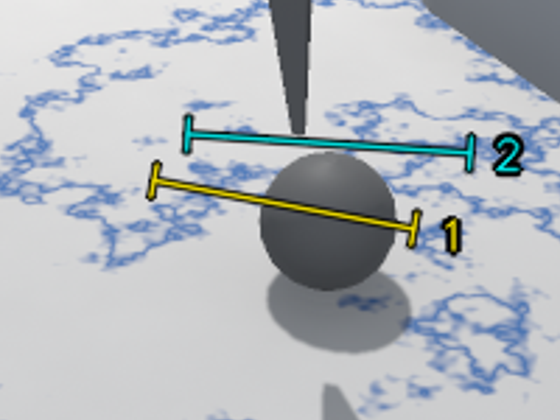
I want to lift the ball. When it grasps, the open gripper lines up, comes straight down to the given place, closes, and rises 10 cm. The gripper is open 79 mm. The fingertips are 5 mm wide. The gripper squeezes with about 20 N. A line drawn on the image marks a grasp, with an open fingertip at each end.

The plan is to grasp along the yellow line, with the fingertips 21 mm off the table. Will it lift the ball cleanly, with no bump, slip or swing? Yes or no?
Yes
